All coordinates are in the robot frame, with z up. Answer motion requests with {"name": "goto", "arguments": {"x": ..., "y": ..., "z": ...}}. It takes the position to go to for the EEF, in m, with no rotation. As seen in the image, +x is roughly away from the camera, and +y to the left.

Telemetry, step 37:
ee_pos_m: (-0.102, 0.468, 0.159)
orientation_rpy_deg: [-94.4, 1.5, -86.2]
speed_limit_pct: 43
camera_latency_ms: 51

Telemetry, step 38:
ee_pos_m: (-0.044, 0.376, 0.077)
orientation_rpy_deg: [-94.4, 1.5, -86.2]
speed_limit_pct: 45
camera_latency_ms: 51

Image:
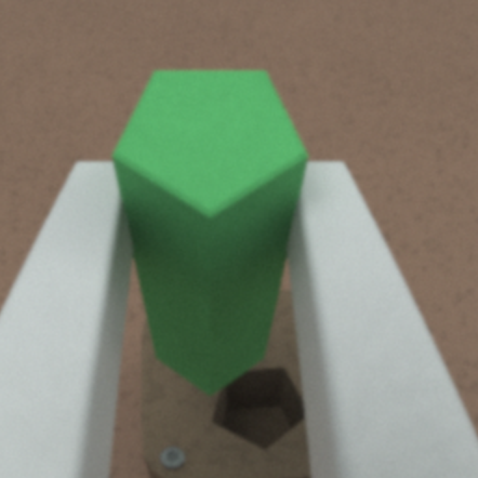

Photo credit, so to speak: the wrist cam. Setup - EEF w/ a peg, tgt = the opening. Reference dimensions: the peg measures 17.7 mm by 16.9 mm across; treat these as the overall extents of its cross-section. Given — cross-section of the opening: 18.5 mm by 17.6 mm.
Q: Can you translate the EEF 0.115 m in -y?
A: {"name": "goto", "arguments": {"x": -0.044, "y": 0.261, "z": 0.077}}

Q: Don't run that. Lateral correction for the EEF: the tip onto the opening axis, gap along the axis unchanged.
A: {"name": "goto", "arguments": {"x": -0.044, "y": 0.367, "z": 0.077}}
